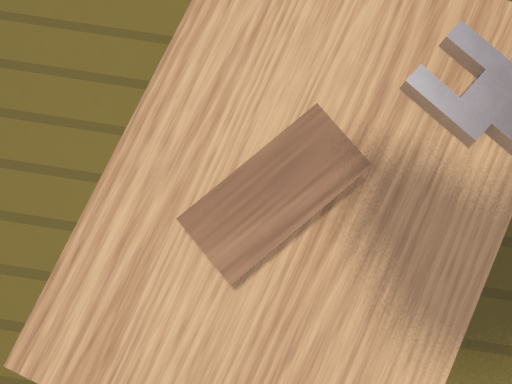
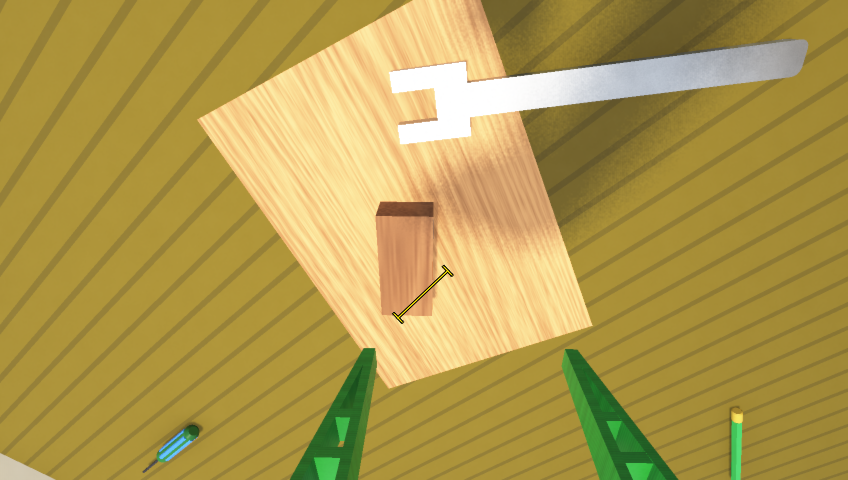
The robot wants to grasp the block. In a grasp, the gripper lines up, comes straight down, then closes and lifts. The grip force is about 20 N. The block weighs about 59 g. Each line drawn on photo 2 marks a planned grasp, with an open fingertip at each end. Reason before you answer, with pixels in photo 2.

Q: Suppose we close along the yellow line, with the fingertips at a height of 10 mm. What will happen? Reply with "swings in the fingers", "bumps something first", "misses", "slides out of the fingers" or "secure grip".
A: Open fingertips: [398, 317] and [447, 270]
Way in: clear.
The fingers overlap it by 16 mm from their tips.
They meet a corner or a slope.
That's too steep for friction to hold.
Answer: slides out of the fingers
